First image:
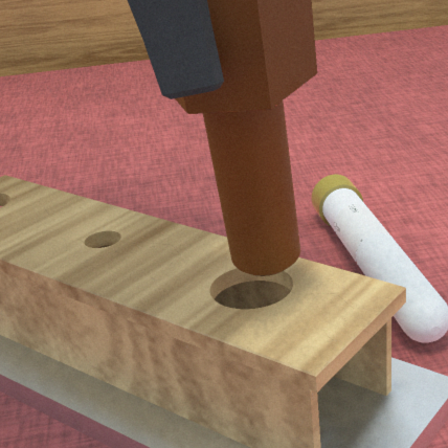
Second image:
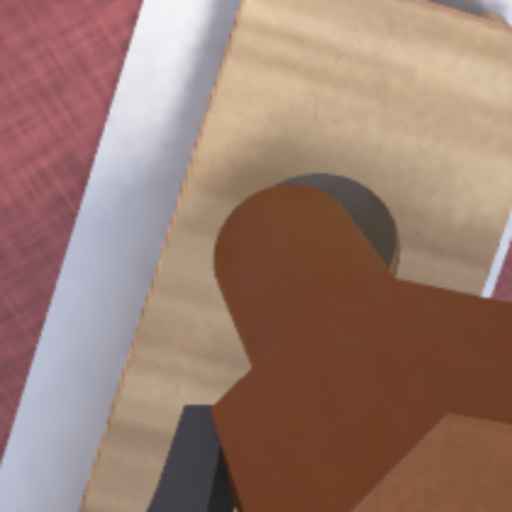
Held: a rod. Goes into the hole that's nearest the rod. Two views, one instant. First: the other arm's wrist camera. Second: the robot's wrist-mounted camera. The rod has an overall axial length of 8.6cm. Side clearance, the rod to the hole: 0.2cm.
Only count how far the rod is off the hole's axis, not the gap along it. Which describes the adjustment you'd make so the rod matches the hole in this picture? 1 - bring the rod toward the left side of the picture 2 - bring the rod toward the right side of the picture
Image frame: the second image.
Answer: 2
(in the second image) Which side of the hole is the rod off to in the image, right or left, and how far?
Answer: Left, 5 mm
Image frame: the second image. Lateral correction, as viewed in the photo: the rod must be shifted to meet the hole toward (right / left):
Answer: Right
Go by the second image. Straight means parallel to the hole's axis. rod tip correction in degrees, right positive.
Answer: 9
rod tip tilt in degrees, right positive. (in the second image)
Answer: -9
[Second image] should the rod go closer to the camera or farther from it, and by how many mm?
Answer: farther from the camera, 4 mm
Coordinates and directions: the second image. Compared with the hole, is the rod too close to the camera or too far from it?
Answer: Too close
